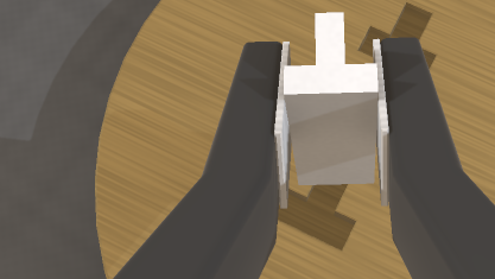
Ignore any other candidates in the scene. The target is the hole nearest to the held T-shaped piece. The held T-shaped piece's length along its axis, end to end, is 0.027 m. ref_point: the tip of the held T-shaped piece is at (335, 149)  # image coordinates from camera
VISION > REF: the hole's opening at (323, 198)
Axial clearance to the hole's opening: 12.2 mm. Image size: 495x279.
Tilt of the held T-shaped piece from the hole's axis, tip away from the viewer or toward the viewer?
toward
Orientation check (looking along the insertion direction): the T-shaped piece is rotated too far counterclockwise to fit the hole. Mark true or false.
True
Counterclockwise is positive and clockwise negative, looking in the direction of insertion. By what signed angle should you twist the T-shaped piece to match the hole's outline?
-27°
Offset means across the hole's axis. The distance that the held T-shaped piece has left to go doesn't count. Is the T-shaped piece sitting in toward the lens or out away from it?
out
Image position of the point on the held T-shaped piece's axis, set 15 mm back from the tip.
(332, 100)
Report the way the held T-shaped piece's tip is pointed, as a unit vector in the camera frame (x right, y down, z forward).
[0.04, 0.46, 0.89]
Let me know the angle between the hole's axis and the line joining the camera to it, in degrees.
17
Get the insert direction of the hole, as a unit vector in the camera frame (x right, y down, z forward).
[-0.03, 0.41, 0.91]
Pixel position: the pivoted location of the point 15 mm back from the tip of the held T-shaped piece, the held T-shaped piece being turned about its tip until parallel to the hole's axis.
(341, 107)
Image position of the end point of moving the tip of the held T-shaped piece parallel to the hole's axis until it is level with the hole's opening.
(331, 177)
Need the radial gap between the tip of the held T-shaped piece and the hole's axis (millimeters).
3
